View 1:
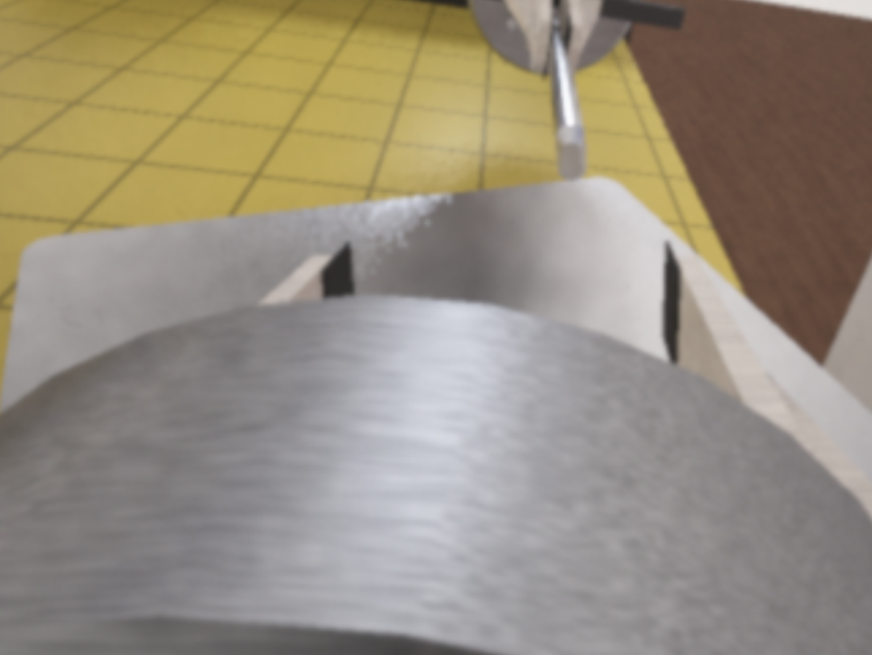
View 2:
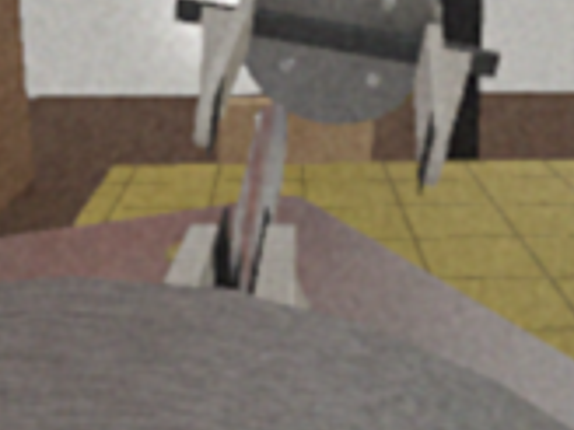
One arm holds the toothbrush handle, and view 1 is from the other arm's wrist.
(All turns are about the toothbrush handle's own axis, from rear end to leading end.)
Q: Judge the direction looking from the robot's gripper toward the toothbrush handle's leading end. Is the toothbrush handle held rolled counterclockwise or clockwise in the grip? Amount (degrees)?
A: clockwise, 14 degrees

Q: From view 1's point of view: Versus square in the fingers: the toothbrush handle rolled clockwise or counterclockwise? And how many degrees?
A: counterclockwise, 14 degrees
